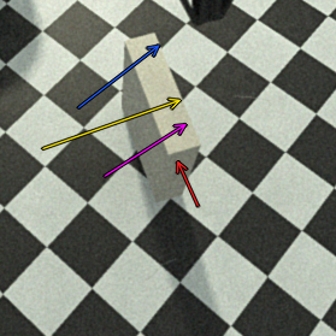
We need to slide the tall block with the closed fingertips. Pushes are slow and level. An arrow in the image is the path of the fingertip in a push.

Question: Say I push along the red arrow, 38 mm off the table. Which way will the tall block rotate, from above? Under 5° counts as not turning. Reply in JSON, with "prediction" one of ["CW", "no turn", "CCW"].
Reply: {"prediction": "no turn"}
